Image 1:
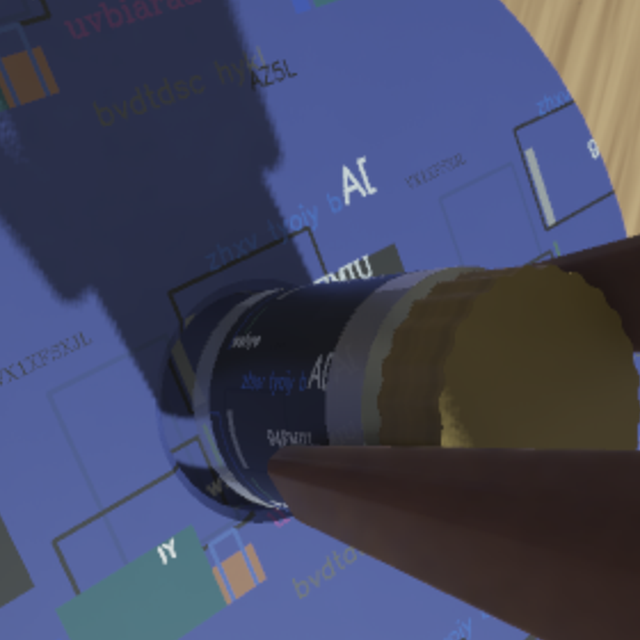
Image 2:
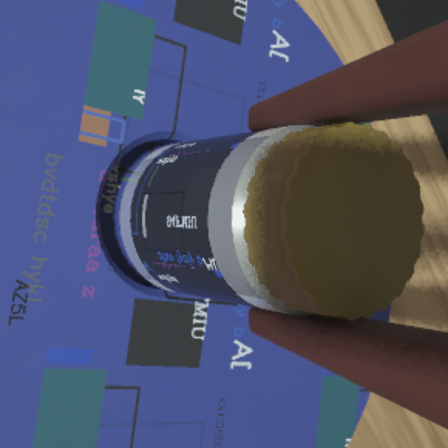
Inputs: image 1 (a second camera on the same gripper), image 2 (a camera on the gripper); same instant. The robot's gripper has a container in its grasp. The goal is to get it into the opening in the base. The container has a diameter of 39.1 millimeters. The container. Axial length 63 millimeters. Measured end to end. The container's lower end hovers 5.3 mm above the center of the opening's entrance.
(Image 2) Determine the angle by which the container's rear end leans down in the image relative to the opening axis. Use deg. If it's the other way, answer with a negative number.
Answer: 0
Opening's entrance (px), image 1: (266, 400)
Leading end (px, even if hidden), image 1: (285, 397)
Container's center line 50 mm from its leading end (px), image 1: (478, 405)
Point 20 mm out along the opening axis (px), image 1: (329, 403)
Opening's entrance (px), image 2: (171, 214)
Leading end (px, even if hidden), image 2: (182, 217)
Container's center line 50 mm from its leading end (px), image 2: (312, 220)
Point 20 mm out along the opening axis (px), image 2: (213, 214)
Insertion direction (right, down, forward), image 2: [-0.56, 0.01, 0.83]
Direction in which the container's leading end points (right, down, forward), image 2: [-0.56, 0.01, 0.83]
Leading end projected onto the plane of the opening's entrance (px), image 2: (172, 217)
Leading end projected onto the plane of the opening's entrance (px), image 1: (269, 397)
